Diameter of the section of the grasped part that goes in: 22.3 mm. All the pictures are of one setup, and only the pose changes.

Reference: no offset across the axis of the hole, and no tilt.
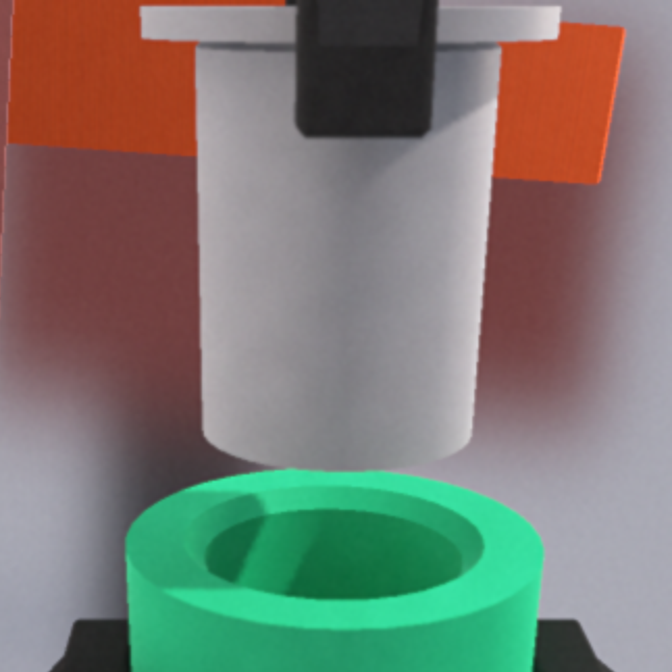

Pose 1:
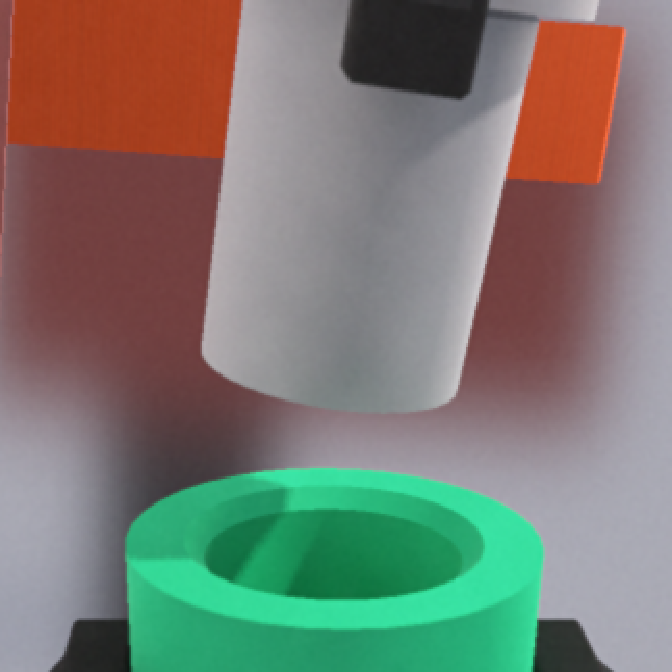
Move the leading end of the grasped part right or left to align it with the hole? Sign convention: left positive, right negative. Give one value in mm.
-0.7
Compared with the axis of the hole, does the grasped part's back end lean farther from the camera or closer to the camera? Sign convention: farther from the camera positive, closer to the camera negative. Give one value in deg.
-2.5
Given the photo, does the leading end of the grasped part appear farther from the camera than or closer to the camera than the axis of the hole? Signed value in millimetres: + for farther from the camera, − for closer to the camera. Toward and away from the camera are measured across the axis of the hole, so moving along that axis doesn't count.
5.9
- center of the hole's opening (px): (333, 536)
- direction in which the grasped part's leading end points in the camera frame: [-0.14, 0.86, 0.48]

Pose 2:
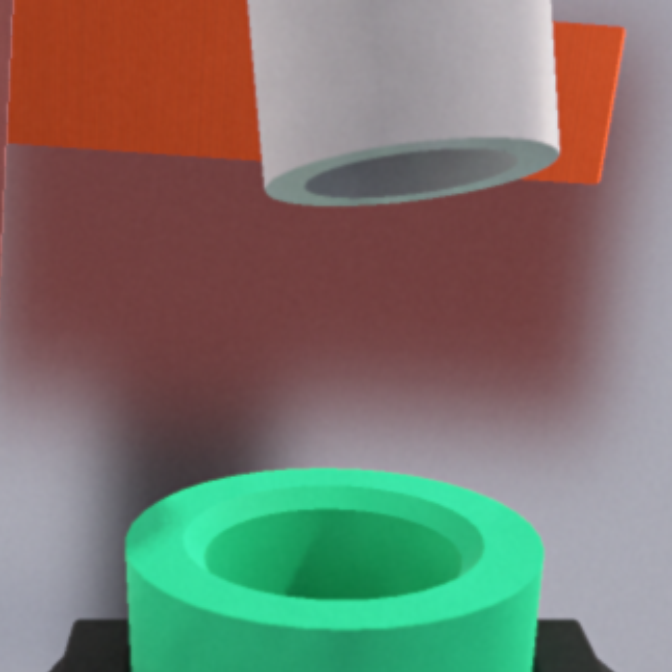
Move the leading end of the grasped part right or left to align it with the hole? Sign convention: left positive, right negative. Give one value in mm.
5.1
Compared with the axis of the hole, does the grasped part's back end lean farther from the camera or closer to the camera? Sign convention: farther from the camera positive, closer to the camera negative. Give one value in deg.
17.7
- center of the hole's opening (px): (333, 536)
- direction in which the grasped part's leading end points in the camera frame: [0.09, 0.99, 0.14]

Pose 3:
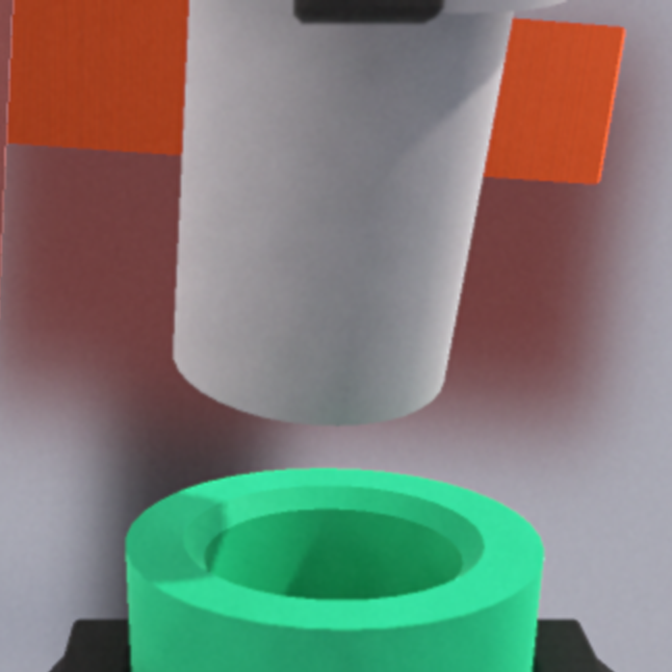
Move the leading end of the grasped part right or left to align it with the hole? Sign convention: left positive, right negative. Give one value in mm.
-2.4
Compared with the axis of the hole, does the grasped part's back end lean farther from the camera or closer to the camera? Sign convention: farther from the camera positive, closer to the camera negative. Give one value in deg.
-10.8
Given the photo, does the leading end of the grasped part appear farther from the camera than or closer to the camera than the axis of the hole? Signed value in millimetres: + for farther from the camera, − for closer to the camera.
0.8
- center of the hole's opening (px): (333, 536)
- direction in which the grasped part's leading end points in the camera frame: [-0.08, 0.79, 0.60]

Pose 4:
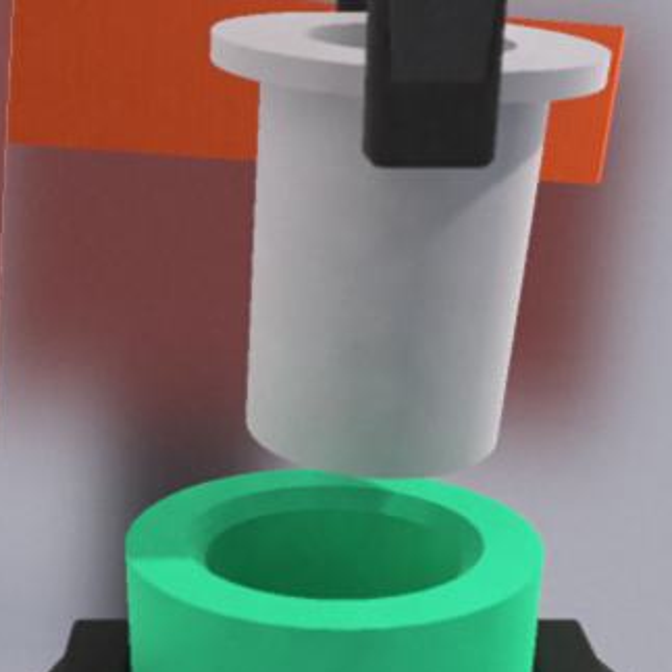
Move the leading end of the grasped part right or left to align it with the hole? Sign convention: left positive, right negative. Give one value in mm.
3.0
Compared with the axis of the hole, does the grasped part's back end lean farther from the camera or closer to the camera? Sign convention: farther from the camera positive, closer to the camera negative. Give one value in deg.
-5.7
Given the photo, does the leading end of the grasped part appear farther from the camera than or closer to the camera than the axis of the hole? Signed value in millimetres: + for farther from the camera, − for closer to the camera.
7.3
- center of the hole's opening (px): (333, 536)
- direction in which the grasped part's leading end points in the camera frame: [-0.04, 0.85, 0.53]

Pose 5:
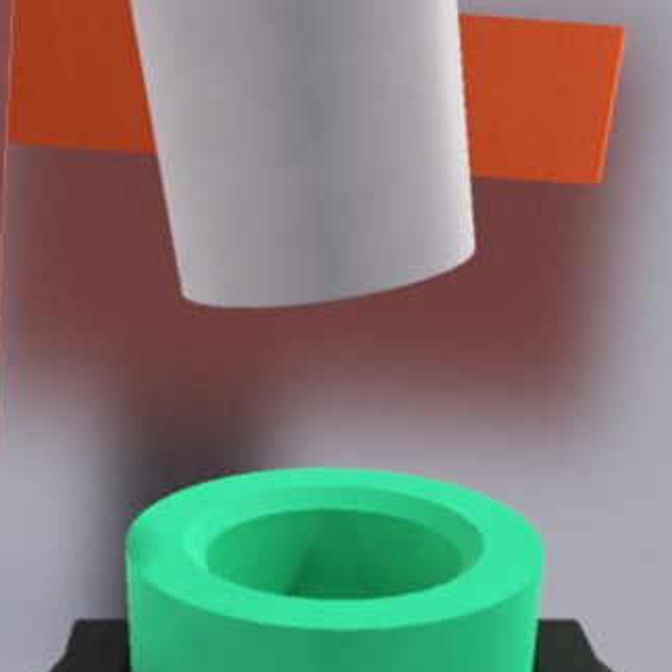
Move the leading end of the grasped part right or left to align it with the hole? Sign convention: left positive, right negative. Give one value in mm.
-1.1
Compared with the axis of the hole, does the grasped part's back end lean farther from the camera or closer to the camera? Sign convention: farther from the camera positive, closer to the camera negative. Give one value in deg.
-1.3
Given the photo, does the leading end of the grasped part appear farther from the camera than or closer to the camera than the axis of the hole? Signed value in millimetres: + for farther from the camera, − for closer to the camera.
-3.8
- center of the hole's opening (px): (333, 536)
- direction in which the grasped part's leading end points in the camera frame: [0.15, 0.88, 0.45]

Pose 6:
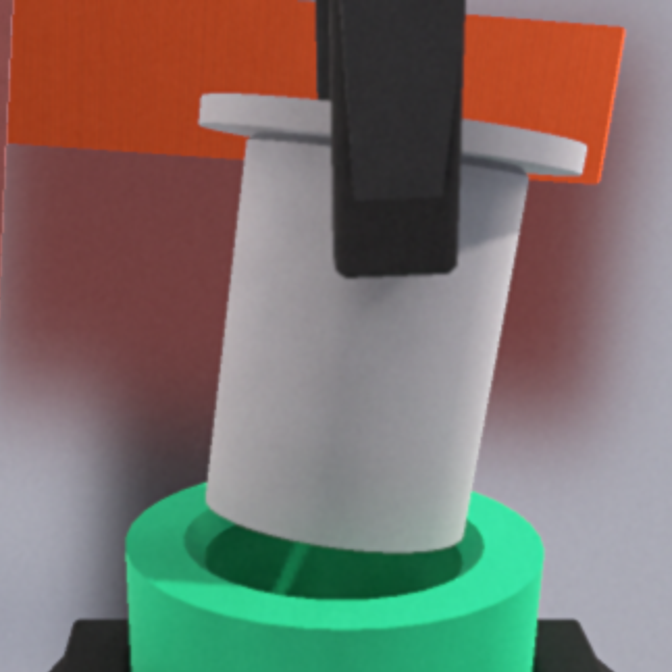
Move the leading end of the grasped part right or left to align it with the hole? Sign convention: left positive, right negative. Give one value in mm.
0.0
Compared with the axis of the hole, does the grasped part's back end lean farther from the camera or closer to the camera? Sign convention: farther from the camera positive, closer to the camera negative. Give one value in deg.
7.8
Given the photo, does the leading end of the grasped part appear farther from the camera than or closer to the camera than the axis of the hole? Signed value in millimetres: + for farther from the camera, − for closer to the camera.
0.0
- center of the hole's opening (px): (333, 536)
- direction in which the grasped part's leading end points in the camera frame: [-0.13, 0.94, 0.32]

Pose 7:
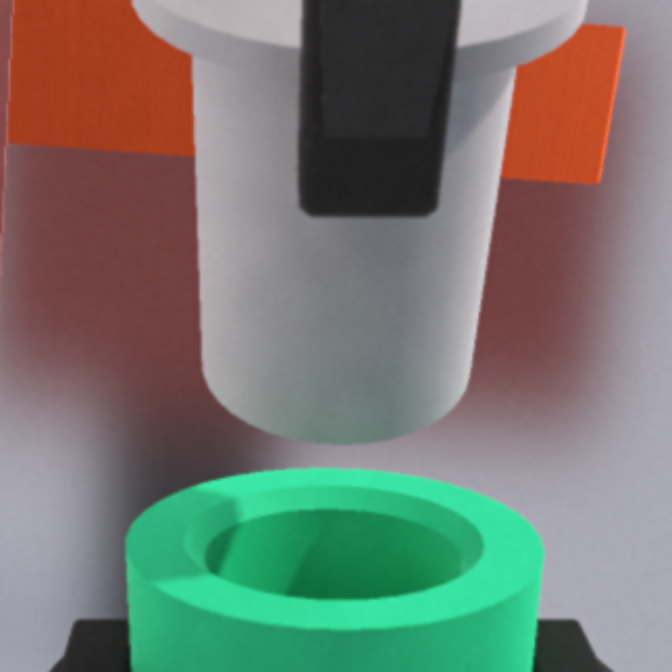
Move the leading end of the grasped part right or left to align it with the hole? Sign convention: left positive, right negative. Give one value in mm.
-0.2
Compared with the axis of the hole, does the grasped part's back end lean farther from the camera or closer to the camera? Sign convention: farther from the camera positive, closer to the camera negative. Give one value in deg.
-20.4
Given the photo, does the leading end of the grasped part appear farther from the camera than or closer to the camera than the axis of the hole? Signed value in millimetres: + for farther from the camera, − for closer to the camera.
2.6
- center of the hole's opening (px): (333, 536)
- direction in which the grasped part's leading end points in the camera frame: [0.00, 0.69, 0.73]
